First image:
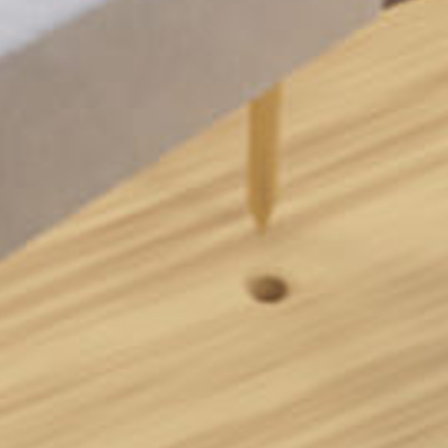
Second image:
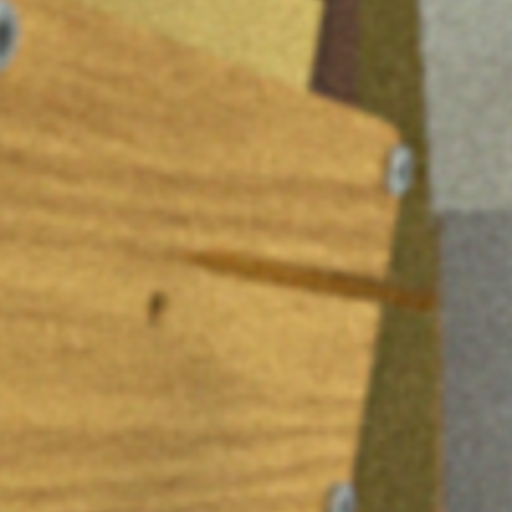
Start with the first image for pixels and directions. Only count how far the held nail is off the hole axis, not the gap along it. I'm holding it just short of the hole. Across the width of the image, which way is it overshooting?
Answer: To the left.

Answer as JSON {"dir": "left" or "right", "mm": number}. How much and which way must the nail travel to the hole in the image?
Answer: {"dir": "right", "mm": 0.8}

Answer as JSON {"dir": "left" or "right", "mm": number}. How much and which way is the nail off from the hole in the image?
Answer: {"dir": "left", "mm": 0.8}

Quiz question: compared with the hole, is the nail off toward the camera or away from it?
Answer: Away from it

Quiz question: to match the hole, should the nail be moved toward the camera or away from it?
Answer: Toward it

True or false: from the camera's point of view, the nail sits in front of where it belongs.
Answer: False
